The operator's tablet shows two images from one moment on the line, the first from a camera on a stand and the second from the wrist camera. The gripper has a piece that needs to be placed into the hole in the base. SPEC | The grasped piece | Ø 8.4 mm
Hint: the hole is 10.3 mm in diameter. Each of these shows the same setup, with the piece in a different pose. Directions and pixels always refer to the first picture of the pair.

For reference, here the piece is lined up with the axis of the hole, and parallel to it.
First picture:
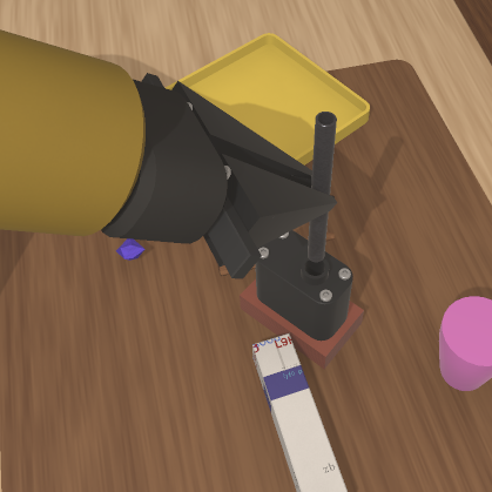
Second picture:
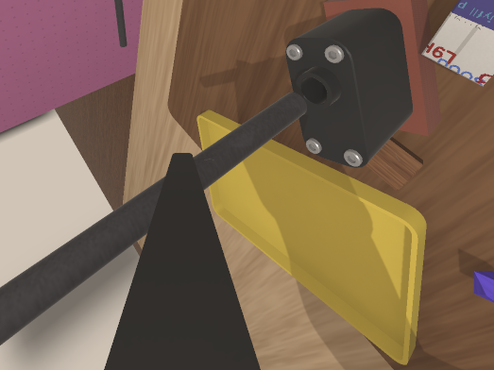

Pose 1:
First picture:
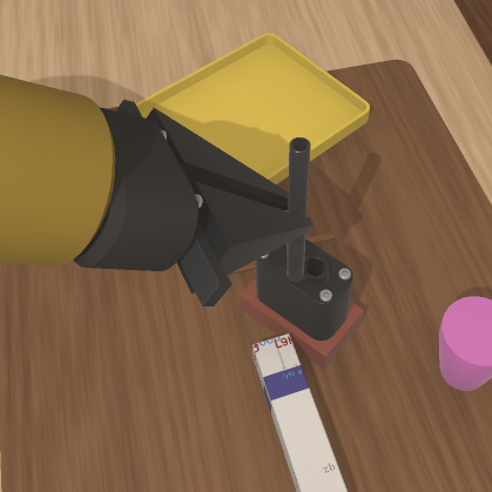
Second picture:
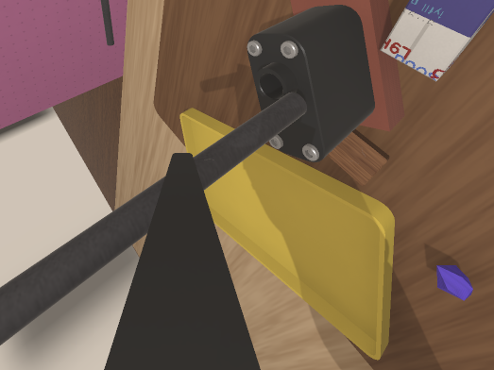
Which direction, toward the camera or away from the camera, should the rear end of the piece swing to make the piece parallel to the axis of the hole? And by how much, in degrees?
0 degrees
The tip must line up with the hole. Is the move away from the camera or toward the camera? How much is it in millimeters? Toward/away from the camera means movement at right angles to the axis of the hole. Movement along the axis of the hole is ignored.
away, 5 mm
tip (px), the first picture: (295, 274)
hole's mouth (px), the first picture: (315, 266)

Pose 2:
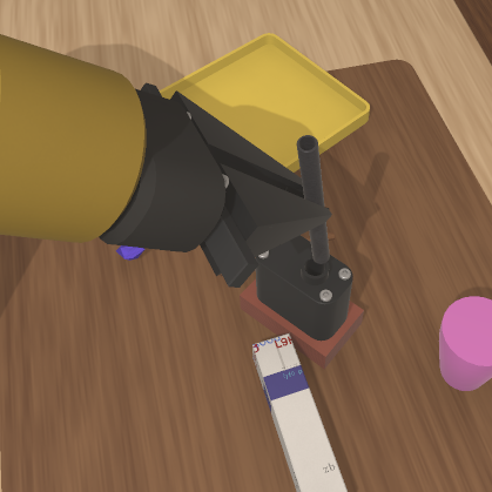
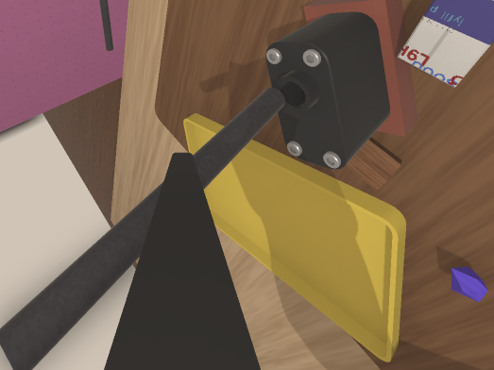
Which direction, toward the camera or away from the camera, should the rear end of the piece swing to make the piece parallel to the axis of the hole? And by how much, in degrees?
away, 7 degrees
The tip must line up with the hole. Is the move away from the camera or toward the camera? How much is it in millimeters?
toward, 3 mm
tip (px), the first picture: (321, 256)
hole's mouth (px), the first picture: (315, 266)

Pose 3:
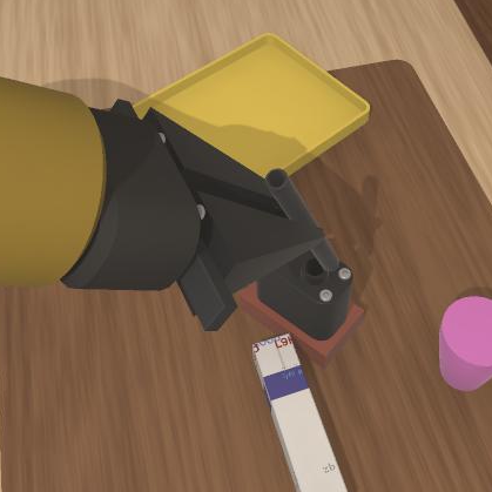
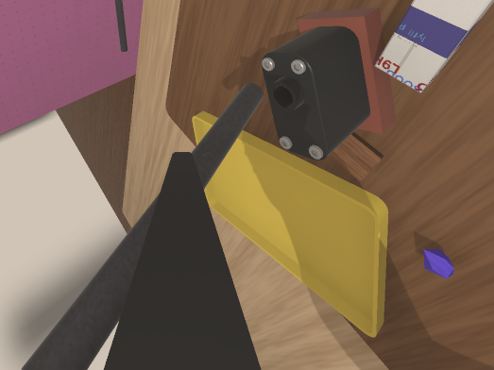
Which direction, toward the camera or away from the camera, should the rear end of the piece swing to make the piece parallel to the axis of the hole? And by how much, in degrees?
away, 16 degrees
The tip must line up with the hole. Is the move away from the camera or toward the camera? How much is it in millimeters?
away, 11 mm
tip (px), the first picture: (330, 263)
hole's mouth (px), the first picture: (315, 266)

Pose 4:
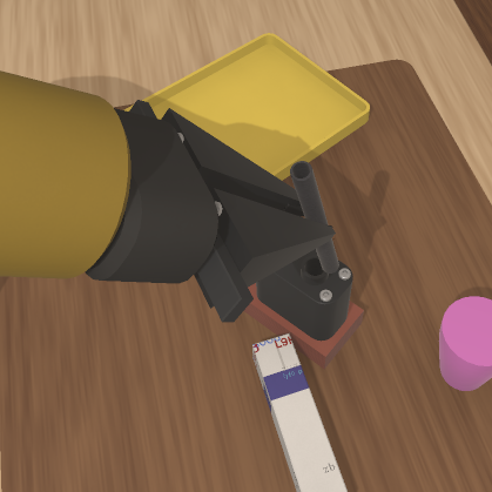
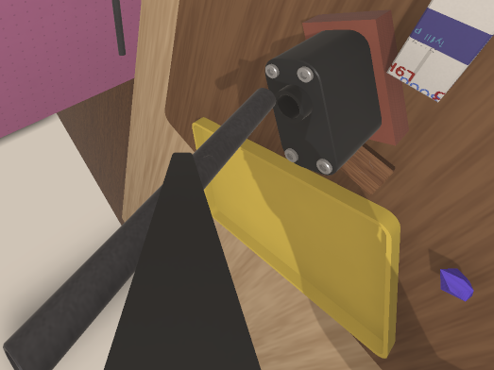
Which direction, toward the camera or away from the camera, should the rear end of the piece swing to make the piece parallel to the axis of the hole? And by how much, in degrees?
away, 12 degrees
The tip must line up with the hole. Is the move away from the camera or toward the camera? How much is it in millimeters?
away, 7 mm
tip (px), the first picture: (330, 265)
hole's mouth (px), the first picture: (315, 266)
